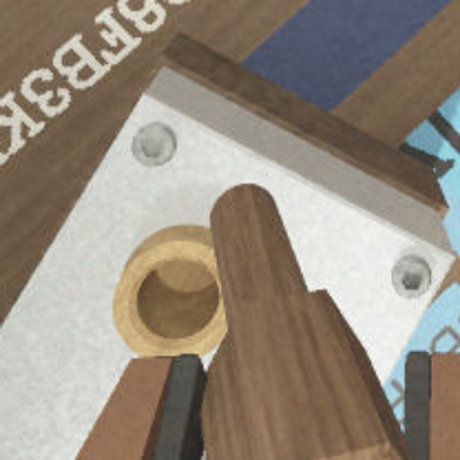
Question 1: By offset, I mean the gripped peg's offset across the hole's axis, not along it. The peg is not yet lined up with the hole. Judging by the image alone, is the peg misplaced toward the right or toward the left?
Toward the right
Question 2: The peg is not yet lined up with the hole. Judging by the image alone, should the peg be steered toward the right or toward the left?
Toward the left
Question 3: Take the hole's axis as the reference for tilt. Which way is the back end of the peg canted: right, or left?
It's canted right.
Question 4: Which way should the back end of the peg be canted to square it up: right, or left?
It should be canted left.
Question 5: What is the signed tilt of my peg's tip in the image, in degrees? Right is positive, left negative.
-10°
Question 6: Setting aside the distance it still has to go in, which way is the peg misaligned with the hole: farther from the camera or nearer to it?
Nearer
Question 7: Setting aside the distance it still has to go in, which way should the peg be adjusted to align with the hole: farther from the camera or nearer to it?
Farther
